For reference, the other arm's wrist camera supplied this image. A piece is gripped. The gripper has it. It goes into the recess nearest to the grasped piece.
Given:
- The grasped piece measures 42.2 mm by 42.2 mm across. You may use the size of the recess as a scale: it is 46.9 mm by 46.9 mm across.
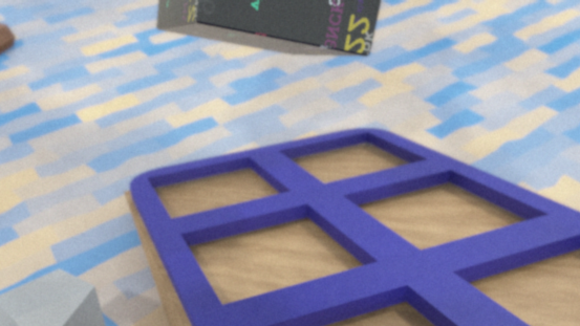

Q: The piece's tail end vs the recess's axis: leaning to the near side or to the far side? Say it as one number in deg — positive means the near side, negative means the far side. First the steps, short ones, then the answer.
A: If it were straight, the piece would be seen about 83° from end-on
It's seen about 94° from end-on
Its tail end leans 94 - 83 = 11° to the far side, so its leading end points to the near side
Final answer: -11
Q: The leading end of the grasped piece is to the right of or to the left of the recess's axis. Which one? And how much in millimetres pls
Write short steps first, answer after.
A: Leading end at (254, 42), recess at (271, 246)
Gap along the axis ≈ 58.3 mm
Pushed straight in, it lands at (269, 244)
Its miss has a component of 1.4 px left
Scale that way ≈ 3.21 px/mm
Offset = 1.4 / 3.21 = 0.4 mm
Final answer: Left, 0.4 mm
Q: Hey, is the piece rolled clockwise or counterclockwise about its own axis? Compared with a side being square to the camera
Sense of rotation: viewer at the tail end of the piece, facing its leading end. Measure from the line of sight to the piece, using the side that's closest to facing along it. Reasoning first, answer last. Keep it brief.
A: Across its leading end, its midline runs from (174, 27) to (325, 55)
Square to the camera, that would run from (173, 29) to (334, 55)
So it's rolled about 20° counterclockwise
Final answer: Counterclockwise
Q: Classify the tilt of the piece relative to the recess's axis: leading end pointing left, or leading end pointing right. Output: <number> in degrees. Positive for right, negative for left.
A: -14
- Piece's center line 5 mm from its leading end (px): (257, 20)
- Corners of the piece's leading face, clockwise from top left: (158, 30), (197, 23), (366, 56), (293, 55)
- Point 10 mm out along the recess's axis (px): (269, 217)
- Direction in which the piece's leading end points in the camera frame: [-0.15, 0.92, 0.35]
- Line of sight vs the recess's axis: 62 degrees
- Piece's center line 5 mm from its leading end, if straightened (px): (252, 20)
